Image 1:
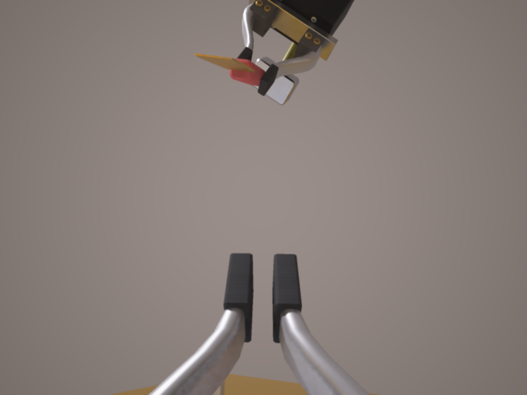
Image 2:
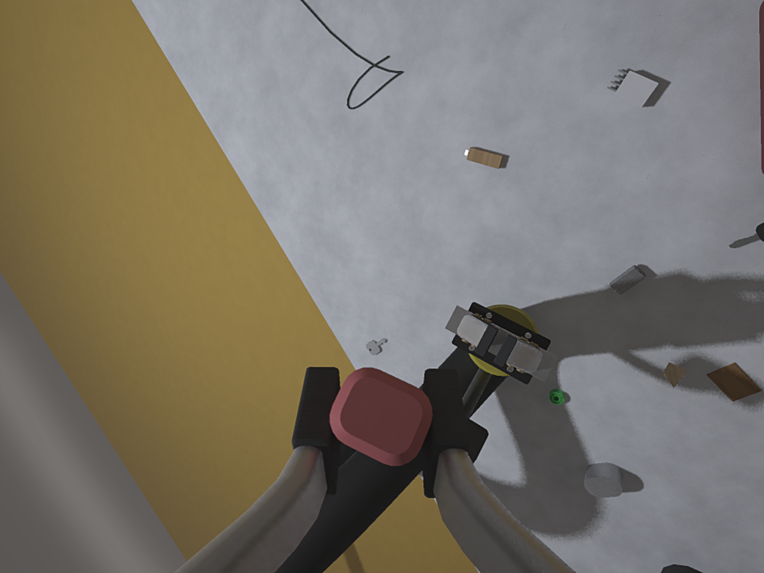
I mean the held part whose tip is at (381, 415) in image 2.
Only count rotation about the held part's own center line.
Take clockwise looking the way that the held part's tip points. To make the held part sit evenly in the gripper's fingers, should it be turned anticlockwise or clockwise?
Anticlockwise
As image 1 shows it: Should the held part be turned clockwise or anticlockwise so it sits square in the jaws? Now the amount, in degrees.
Clockwise, 23.9 deg
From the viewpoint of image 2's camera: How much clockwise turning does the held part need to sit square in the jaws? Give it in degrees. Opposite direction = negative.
-23.9
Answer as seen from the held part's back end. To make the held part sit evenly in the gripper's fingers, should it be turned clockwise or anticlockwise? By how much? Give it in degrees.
Anticlockwise, 23.9 deg
